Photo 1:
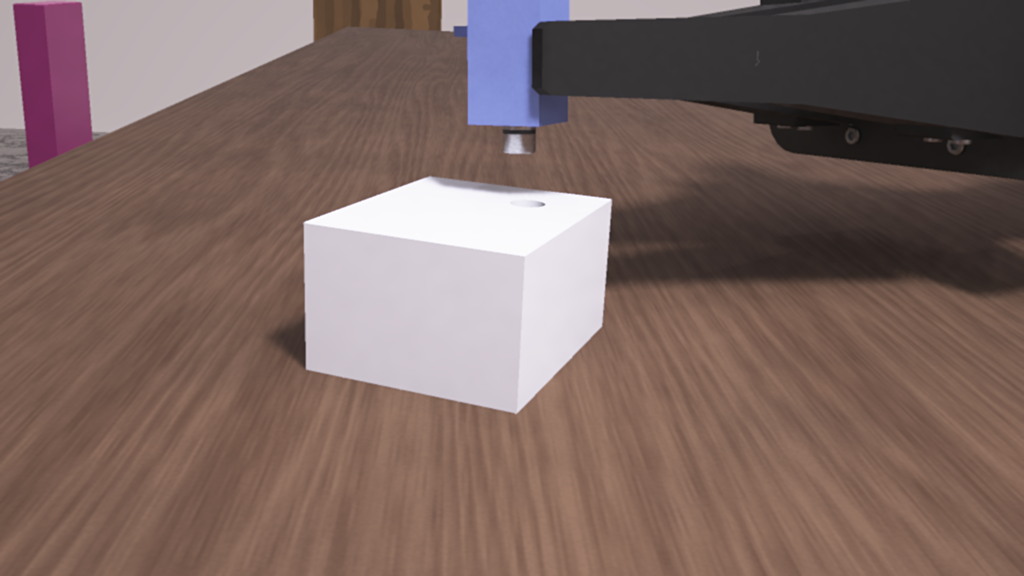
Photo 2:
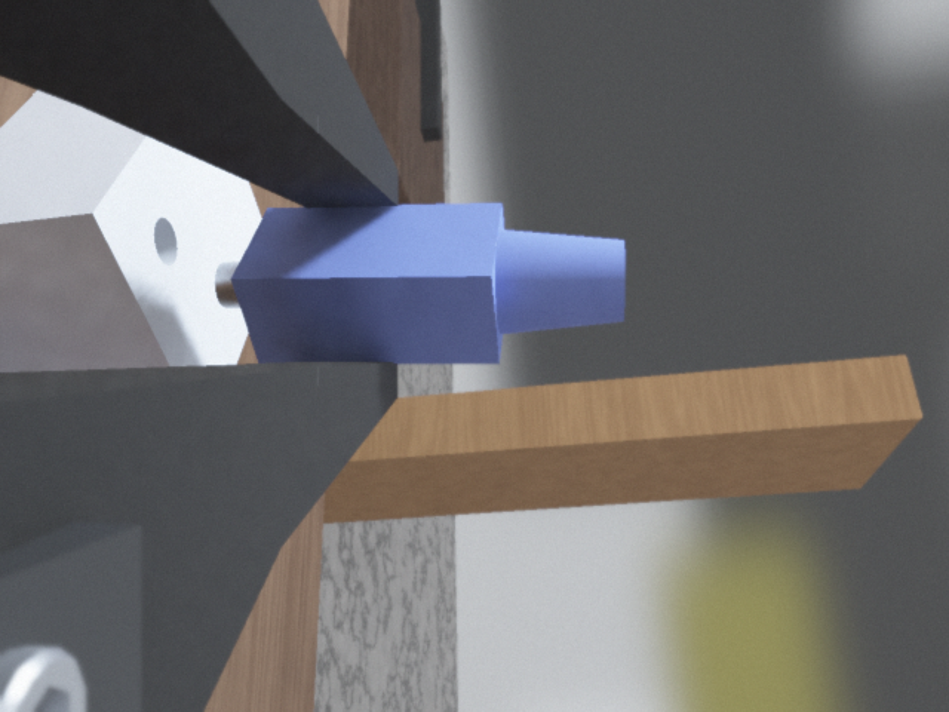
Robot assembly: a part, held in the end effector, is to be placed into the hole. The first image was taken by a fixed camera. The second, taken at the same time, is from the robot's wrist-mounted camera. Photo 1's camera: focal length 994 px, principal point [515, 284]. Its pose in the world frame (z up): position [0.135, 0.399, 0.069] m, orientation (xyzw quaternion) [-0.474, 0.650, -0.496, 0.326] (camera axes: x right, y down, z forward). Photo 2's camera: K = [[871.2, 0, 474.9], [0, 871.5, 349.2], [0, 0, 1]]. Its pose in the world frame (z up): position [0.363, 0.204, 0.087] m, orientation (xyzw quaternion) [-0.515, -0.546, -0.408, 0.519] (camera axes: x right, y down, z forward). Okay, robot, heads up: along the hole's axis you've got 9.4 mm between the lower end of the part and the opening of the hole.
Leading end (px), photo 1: [519, 152]
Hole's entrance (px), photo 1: [527, 203]
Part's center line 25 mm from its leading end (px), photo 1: [519, 30]
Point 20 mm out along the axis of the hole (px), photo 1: [532, 106]
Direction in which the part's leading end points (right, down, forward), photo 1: [0.00, 0.98, 0.22]
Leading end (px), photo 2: [224, 285]
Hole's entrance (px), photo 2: [166, 241]
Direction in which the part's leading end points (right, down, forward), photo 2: [-0.99, 0.00, 0.13]
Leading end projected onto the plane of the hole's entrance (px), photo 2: [165, 291]
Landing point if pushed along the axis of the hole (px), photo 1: [517, 195]
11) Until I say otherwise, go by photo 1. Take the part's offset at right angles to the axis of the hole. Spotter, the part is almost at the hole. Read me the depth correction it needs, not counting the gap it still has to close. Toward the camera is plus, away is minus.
+7.5 mm
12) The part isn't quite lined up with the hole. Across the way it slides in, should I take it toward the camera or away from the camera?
toward
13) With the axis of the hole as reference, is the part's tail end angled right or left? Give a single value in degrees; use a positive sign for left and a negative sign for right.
2.5
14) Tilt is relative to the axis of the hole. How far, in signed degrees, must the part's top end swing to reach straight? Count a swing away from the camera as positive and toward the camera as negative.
-4.5°
